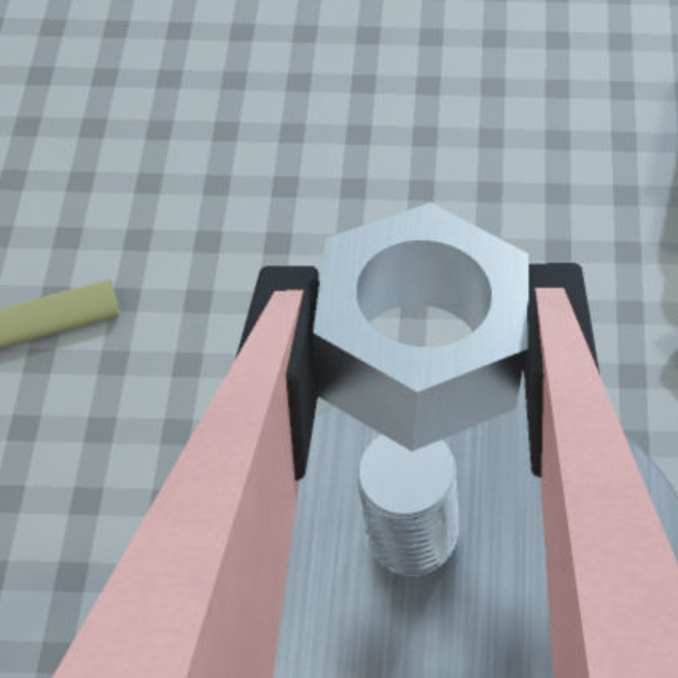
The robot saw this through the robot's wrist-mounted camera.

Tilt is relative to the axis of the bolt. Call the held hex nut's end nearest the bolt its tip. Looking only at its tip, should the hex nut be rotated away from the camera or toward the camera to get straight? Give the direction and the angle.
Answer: Away from the camera, 6°

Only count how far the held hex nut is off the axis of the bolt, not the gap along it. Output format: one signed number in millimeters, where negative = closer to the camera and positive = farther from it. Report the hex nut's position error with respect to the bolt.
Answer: -1.7

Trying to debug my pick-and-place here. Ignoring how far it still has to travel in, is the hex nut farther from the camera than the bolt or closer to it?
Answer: Closer

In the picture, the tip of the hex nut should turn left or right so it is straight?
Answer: right

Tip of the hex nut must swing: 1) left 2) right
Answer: 2

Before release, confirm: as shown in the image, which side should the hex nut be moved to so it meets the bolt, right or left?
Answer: Left

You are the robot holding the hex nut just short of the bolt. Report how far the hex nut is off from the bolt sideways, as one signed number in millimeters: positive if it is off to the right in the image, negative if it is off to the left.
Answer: +3.3 mm

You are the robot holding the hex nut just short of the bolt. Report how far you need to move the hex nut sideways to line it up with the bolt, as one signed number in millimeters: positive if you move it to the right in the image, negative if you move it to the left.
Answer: -3.3 mm
